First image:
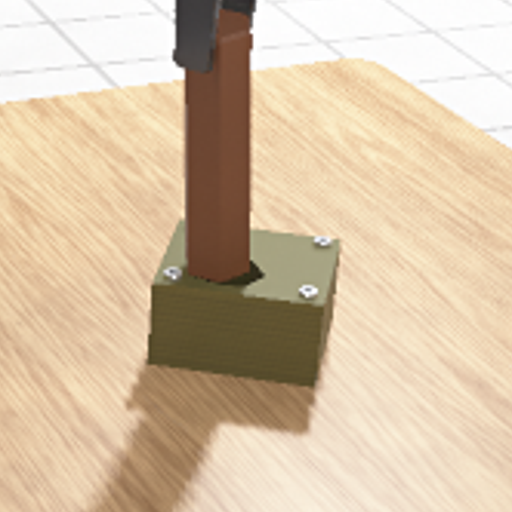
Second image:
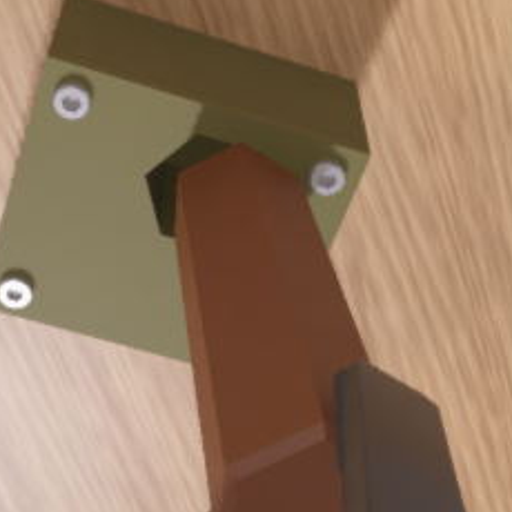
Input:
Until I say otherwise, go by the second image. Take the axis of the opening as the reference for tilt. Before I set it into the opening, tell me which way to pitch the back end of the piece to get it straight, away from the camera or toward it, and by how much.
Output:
Away from the camera by 6.6°
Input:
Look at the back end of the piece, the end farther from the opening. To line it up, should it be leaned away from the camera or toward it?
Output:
Away
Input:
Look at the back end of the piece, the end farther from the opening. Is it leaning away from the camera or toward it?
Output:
Toward it
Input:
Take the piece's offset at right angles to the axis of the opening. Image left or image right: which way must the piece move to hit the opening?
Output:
Image left
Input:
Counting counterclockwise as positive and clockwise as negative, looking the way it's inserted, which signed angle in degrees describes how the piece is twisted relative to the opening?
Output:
-15.7°
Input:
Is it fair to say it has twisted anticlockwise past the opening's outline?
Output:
No
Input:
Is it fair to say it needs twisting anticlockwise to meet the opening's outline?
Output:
Yes
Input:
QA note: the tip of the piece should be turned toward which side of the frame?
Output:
Right
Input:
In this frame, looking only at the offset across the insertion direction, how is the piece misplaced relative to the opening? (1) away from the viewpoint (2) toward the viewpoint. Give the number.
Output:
1
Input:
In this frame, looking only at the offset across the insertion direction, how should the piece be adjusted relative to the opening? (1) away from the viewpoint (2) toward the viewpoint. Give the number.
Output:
2
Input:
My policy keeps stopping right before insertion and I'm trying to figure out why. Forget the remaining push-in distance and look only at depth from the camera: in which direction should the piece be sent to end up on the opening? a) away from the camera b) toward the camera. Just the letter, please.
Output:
b
